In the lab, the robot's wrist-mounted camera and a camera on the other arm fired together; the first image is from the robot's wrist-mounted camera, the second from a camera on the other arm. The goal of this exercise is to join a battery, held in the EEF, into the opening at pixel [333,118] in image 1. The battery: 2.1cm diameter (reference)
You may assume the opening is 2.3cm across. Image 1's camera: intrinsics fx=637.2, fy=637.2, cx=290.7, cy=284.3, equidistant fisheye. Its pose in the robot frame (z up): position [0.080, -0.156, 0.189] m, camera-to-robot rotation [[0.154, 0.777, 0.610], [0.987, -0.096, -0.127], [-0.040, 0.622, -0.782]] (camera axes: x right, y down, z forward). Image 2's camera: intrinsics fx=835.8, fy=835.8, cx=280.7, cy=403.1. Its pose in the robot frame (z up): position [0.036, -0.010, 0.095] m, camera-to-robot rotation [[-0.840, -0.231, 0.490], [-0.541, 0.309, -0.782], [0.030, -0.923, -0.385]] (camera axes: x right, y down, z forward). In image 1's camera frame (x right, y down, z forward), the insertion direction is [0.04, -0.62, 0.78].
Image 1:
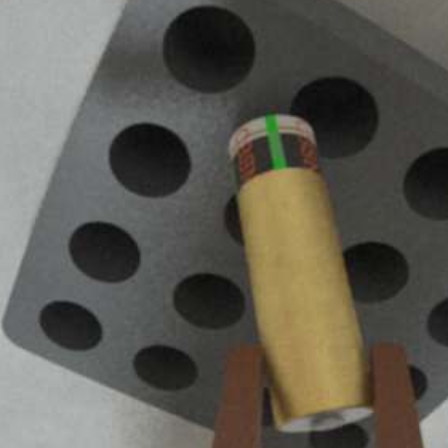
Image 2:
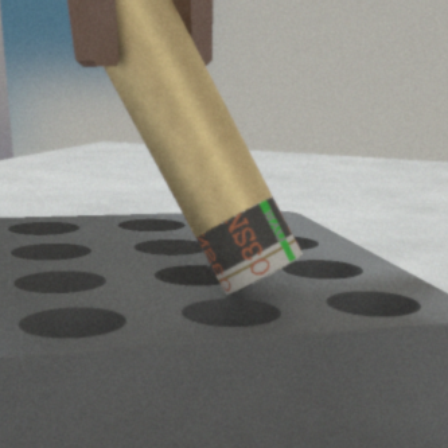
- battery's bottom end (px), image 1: x=271, y=140
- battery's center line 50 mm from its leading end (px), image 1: x=308, y=330
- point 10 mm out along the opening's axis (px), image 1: x=334, y=135
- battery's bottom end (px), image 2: x=265, y=275
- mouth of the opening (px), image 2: x=231, y=312
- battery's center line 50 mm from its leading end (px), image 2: x=163, y=83
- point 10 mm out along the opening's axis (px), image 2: x=231, y=269
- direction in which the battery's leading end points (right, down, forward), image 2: [0.47, 0.86, 0.19]
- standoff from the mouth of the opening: 5.3 mm
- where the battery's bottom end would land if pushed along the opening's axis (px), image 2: x=264, y=296
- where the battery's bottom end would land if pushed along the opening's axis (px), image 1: x=272, y=131
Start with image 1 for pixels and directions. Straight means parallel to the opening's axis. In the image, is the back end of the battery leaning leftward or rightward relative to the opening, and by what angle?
Rightward, 13.4°
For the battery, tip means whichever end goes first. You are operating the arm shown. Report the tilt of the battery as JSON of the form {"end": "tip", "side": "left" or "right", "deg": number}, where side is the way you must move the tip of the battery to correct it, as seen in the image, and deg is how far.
{"end": "tip", "side": "right", "deg": 13.4}
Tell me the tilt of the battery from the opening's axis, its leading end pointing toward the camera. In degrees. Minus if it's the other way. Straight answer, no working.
28.5
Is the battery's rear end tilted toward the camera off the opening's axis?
no
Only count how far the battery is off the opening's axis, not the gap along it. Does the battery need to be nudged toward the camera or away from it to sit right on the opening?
Toward it
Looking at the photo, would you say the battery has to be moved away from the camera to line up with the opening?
No
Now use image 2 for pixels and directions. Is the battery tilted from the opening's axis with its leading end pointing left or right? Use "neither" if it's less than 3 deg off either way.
right
